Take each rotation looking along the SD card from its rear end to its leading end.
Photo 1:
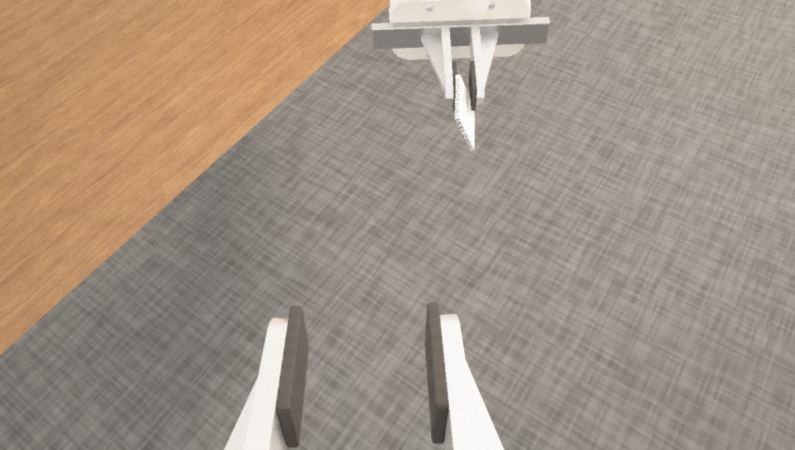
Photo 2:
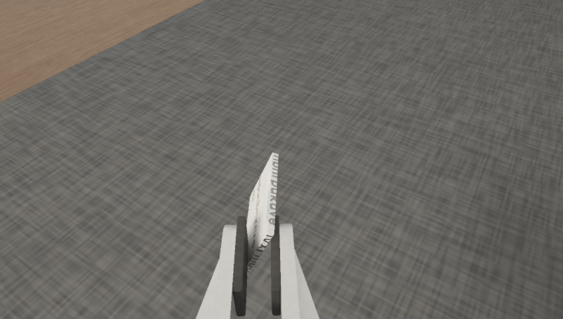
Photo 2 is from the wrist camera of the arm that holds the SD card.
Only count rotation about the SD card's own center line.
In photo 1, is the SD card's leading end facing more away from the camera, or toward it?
toward
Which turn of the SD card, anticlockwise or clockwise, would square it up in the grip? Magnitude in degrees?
21 degrees anticlockwise
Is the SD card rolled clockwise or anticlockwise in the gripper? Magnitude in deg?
21 degrees clockwise
